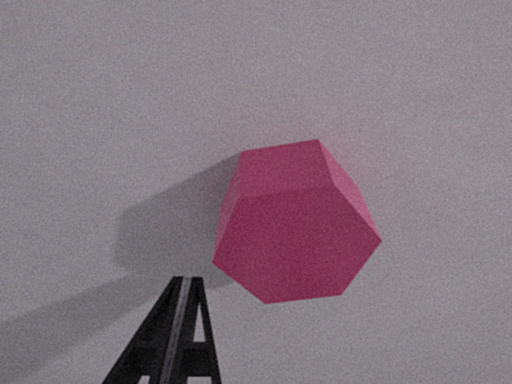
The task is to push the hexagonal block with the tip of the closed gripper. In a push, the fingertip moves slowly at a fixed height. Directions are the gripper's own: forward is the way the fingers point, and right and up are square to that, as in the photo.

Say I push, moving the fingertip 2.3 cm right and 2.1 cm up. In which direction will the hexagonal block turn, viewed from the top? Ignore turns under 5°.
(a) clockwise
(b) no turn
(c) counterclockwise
b

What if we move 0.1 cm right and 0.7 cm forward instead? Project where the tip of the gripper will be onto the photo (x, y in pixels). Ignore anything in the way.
(193, 271)

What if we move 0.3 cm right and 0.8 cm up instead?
(194, 271)

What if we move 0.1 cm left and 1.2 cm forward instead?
(191, 263)

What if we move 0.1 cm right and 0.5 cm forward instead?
(193, 275)
